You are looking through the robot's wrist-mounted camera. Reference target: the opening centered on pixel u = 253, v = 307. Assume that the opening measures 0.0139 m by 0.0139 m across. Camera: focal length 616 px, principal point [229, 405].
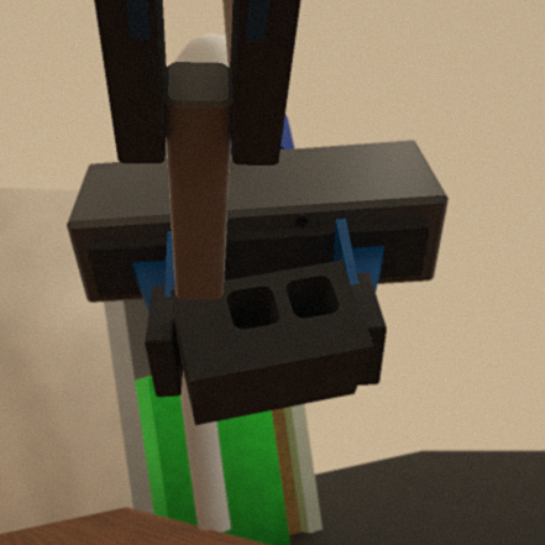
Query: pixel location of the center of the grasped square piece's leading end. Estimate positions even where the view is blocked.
[199, 282]

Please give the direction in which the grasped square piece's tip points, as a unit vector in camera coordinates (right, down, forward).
[-0.04, 0.46, 0.89]

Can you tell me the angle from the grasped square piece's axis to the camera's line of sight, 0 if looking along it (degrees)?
39°

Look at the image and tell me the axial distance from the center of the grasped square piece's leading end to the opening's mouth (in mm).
19.5 mm

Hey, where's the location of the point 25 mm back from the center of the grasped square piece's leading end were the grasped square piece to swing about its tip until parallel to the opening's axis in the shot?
[195, 212]

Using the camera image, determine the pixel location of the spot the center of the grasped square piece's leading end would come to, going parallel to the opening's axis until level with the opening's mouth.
[202, 325]

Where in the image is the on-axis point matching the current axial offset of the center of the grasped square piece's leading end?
[256, 263]

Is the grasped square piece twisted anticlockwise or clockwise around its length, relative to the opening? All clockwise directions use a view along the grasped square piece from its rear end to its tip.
clockwise

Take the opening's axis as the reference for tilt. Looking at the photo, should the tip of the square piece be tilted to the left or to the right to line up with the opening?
To the right.

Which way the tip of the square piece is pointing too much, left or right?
It points too much to the left.

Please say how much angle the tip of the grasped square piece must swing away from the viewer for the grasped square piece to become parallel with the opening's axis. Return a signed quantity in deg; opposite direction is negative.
1

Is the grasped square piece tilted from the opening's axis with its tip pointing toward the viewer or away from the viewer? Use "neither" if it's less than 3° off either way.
neither

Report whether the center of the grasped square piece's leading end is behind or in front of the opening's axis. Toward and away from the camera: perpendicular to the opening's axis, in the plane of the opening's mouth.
in front

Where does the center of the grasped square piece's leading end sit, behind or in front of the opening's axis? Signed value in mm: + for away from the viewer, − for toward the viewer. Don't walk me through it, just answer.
-6.2
